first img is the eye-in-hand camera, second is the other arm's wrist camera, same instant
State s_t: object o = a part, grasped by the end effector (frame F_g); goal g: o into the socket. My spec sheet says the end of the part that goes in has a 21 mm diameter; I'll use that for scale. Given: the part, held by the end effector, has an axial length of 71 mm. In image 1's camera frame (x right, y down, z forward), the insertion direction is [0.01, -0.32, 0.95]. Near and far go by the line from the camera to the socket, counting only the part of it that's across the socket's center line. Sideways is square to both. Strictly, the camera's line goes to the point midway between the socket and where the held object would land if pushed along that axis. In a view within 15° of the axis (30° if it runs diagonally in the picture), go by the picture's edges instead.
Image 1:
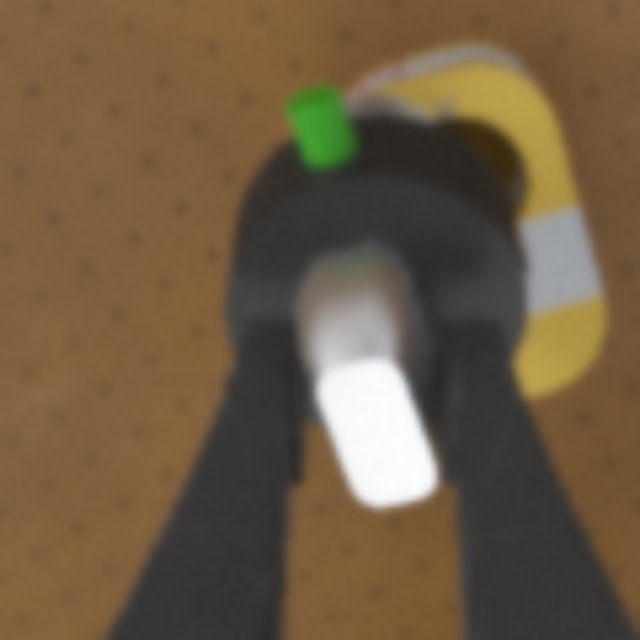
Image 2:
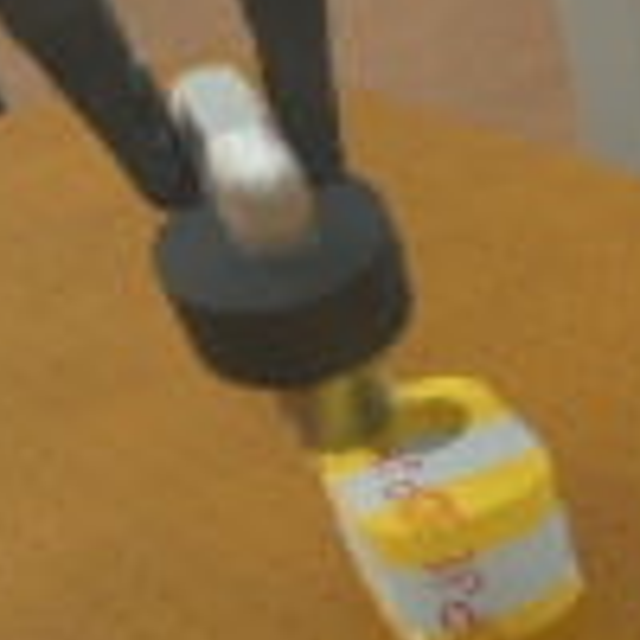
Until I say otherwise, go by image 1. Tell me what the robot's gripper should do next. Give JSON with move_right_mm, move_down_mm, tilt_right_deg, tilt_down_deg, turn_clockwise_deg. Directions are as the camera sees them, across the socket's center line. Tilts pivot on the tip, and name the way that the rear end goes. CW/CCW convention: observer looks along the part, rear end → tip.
{"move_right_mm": 12.5, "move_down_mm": 5.2, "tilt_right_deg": -1, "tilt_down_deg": -15, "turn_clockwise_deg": 0}

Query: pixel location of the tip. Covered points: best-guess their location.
(376, 156)

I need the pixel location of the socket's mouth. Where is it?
(458, 187)

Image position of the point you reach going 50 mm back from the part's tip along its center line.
(376, 337)

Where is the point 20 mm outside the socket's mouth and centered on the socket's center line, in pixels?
(464, 217)

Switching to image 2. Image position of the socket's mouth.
(415, 427)

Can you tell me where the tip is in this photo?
(344, 415)

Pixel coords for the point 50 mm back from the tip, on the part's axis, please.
(261, 207)

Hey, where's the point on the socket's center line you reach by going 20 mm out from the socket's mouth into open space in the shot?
(386, 336)

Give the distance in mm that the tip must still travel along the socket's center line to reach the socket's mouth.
2.8 mm

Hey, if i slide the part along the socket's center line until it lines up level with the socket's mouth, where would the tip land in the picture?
(348, 427)

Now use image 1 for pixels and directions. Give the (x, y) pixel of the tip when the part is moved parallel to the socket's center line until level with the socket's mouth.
(376, 152)
